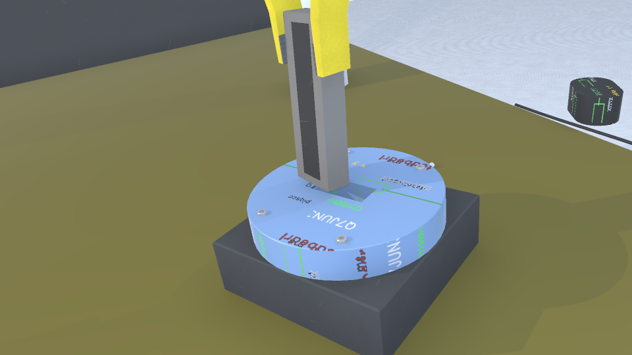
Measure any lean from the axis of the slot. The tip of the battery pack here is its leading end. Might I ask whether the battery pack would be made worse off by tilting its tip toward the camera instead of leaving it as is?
Yes

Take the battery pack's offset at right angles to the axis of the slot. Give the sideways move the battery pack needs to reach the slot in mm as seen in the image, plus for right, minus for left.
+12.0 mm

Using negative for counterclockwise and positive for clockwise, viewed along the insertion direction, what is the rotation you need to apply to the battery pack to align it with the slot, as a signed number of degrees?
-17°

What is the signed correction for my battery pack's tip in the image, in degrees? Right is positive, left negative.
3°

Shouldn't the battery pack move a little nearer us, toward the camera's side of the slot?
Yes

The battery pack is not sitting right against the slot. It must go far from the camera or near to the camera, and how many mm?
Near to the camera, by 4.9 mm.

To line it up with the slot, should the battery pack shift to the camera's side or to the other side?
the camera's side
